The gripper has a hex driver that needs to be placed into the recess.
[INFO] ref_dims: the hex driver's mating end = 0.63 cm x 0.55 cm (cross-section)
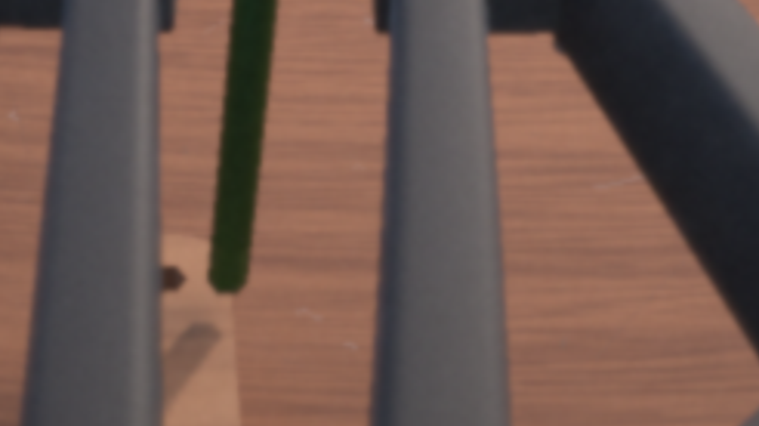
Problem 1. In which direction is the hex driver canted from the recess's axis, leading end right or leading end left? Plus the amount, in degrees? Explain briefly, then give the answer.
Leading end at (226, 284)
30 mm back along its center line: (242, 132)
If it were straight, that would be at (229, 133)
The difference has a component of 12.7 px right
At about 7.19 px/mm, that's 12.7 / 7.19 = 1.8 mm
Its rear end leans asin(1.8 / 30) = 3° that way, so its leading end points left
Final answer: 3° left

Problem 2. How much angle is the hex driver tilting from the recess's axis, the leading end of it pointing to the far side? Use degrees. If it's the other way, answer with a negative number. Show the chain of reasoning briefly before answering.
If it were straight, the hex driver would be seen about 45° from end-on
It's seen about 46° from end-on
Its rear end leans 46 - 45 = 1° to the far side, so its leading end points to the near side
Final answer: -1

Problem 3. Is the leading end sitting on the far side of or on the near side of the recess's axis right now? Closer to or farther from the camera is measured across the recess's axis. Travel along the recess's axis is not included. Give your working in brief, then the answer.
Leading end at (226, 284), recess at (165, 278)
Gap along the axis ≈ 4.7 mm
Pushed straight in, it lands at (226, 305)
Its miss has a component of 26.5 px to the near side
Scale that way ≈ 4.51 px/mm
Offset = 26.5 / 4.51 = 5.9 mm
Final answer: Near side
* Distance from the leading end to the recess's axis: 11.1 mm
